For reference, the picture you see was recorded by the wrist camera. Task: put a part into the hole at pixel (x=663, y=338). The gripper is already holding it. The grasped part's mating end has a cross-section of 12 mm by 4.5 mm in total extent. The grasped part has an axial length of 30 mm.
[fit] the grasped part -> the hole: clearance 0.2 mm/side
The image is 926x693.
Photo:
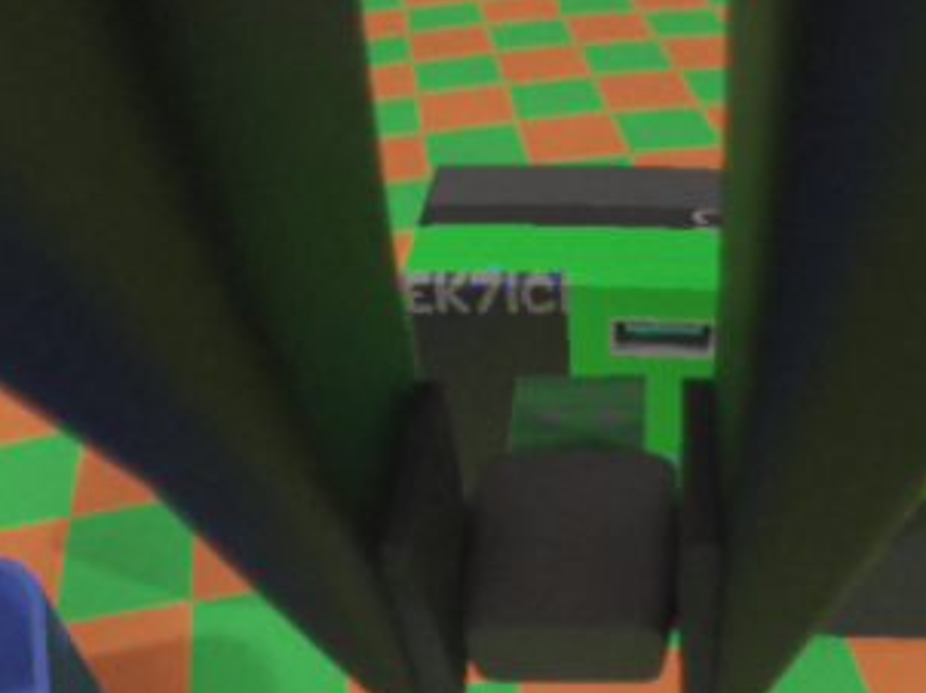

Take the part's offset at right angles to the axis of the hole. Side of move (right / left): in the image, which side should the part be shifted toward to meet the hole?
Right
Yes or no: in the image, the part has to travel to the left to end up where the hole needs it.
No
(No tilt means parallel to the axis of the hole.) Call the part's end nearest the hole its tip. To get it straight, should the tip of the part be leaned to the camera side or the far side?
Lean it 2° to the far side.
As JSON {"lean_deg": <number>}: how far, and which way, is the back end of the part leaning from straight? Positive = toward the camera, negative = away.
{"lean_deg": -2}
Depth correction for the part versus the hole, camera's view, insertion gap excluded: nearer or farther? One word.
farther
